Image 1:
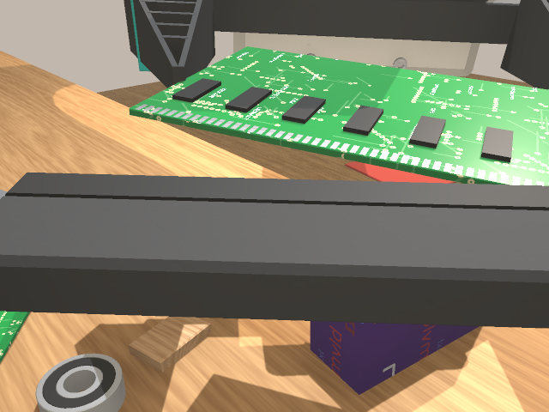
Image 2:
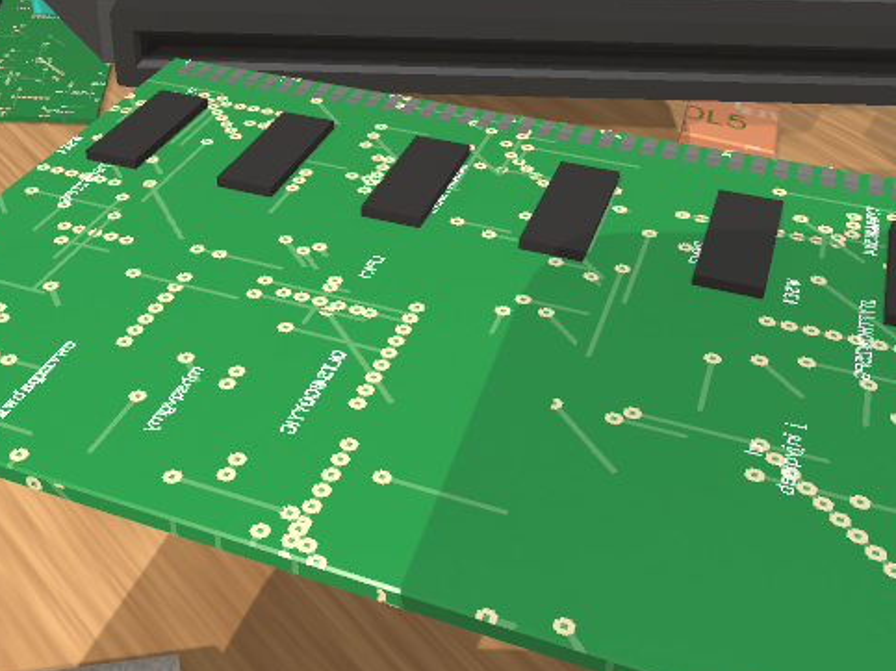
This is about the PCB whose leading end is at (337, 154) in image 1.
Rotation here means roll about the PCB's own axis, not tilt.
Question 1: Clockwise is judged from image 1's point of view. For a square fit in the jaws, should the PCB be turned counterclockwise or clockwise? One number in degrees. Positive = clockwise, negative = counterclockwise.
0
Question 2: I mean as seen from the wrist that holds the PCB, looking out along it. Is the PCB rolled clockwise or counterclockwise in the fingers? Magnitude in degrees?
0 deg
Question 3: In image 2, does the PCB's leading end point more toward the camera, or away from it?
away
